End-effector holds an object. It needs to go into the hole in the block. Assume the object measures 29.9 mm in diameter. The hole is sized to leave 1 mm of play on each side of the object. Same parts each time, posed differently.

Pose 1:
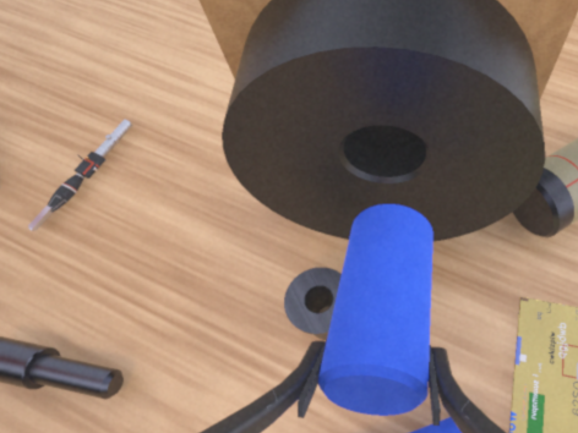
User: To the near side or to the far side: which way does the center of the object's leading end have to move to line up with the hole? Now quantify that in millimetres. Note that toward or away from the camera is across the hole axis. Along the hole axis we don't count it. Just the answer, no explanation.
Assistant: Near side, 6 mm
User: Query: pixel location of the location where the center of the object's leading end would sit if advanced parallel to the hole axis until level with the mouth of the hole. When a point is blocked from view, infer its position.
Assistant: [396, 166]

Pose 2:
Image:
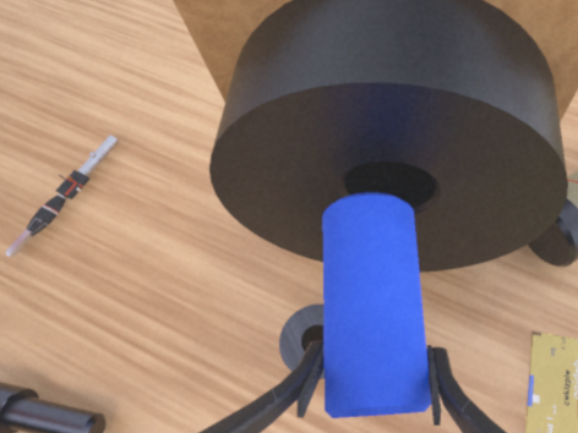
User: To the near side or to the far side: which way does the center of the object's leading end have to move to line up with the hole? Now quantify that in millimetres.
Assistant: Far side, 3 mm
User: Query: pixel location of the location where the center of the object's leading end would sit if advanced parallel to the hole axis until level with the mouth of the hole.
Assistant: [370, 186]
